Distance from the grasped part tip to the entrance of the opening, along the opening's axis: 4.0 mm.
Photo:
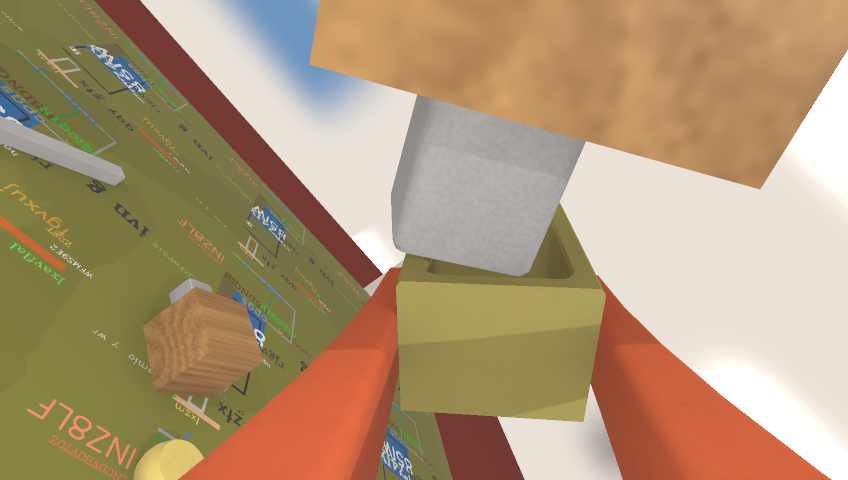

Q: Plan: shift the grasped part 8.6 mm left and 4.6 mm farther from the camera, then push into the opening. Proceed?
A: Not yet. That move goes the wrong way. Swing the grasped part's tail end 16 degrees left, pivoting on its leading end. Roll it 10 degrees clockwise, as seen from its tail end. Move the grasped part 8.6 mm right and 4.6 mm farther from the camera. Then guide it straight in.
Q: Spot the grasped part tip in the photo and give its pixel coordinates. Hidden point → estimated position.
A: (452, 234)
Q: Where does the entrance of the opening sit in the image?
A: (495, 244)
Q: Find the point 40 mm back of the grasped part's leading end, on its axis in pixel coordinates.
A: (526, 17)
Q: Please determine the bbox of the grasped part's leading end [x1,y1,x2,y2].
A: [392, 197, 525, 278]
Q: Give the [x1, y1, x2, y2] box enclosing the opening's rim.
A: [424, 218, 574, 278]
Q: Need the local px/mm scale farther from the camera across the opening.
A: 2.0
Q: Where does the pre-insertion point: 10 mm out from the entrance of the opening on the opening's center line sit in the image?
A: (497, 198)
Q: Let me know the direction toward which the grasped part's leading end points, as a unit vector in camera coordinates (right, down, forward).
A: [-0.27, 0.87, 0.42]
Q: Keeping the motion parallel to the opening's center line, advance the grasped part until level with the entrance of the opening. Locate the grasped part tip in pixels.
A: (452, 252)
